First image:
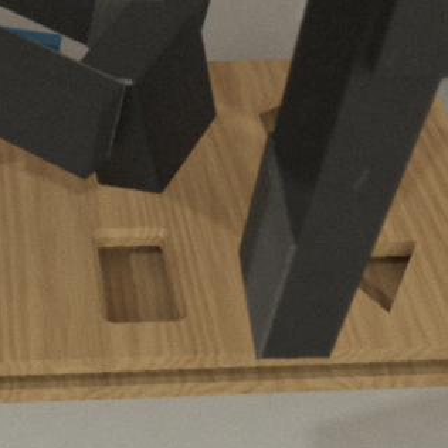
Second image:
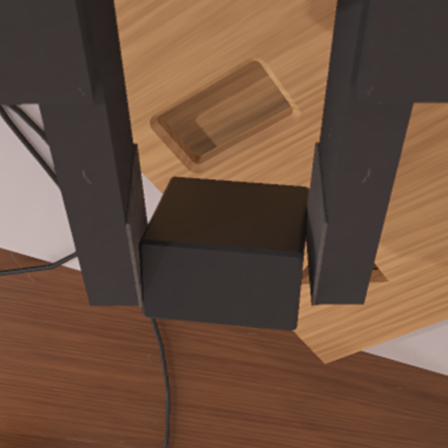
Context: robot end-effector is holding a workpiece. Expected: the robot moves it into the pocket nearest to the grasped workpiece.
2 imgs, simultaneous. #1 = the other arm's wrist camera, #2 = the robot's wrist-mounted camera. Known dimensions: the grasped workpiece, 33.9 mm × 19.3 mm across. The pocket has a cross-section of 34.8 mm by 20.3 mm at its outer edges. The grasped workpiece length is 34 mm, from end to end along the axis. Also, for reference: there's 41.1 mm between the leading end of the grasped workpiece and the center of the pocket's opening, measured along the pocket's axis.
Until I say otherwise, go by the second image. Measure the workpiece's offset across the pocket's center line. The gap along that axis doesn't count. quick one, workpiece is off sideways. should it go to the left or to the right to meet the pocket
to the left

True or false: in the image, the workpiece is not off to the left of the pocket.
True

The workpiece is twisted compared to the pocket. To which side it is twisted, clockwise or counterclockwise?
Clockwise

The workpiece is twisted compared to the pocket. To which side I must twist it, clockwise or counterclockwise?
Counterclockwise

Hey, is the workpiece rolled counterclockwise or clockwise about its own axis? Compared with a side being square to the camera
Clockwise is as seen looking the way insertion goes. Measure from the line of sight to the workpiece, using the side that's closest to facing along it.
Counterclockwise

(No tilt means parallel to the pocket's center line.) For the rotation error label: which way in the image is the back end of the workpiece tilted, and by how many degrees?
Left, 6°

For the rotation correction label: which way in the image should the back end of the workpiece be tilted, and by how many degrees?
Right, 6°

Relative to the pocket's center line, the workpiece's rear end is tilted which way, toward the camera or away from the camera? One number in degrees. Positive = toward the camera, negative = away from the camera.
16

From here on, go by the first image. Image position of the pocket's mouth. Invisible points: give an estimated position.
[137, 272]

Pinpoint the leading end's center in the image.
[158, 150]

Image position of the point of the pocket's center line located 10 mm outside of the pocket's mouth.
[140, 248]

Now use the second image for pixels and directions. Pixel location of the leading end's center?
[238, 216]

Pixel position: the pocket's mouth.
[224, 119]

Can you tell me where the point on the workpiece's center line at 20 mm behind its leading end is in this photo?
[227, 255]

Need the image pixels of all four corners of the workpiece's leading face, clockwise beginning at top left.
[173, 178], [306, 188], [301, 253], [174, 242]

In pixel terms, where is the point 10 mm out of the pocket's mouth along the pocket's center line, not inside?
[223, 140]

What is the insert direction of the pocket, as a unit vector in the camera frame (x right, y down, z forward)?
[0.03, -0.74, 0.67]

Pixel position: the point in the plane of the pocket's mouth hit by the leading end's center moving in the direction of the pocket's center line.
[242, 118]

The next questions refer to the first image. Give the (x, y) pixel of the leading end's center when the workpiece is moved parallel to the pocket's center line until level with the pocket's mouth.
[143, 262]
